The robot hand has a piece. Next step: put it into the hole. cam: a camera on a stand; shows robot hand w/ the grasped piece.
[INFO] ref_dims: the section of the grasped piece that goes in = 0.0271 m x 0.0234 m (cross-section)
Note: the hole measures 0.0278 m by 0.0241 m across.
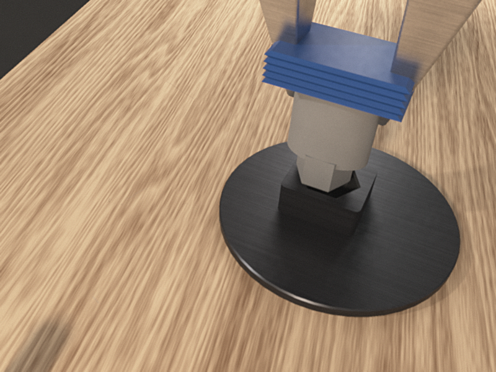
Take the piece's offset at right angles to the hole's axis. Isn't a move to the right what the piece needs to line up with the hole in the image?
Yes
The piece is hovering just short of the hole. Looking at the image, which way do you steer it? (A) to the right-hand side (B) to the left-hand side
A
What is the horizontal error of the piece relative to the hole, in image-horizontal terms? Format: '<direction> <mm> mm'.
left 4.1 mm
